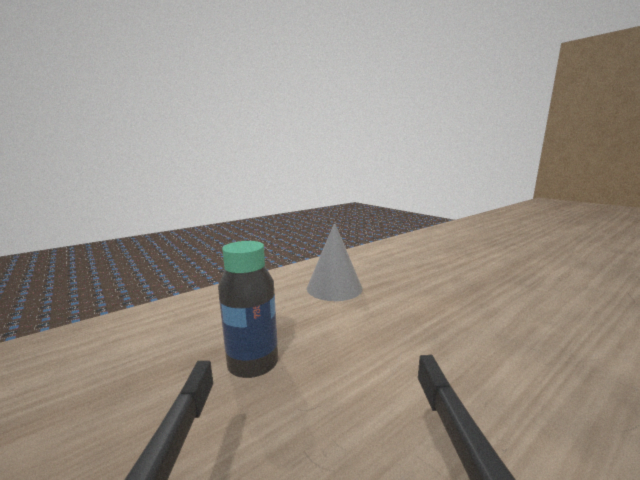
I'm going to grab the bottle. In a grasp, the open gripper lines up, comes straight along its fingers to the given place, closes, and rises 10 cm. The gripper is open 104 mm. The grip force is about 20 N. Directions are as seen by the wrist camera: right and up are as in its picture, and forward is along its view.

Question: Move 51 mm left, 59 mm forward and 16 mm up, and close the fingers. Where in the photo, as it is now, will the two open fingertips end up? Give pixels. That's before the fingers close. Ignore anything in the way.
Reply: (168, 312) and (318, 309)

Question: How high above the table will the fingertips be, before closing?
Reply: 51 mm

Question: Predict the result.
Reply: It slips out as the fingers close.

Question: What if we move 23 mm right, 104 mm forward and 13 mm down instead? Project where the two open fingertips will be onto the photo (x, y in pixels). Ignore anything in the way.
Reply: (282, 334) and (406, 331)

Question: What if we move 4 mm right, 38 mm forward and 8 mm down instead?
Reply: (239, 359) and (405, 355)

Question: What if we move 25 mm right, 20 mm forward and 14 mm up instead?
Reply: (267, 332) and (450, 328)

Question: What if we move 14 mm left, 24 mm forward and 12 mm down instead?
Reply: (202, 375) and (381, 371)

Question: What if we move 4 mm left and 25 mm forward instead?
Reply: (220, 353) and (397, 349)

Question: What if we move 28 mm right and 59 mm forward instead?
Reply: (282, 336) and (432, 332)

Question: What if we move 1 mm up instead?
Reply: (212, 370) and (418, 365)
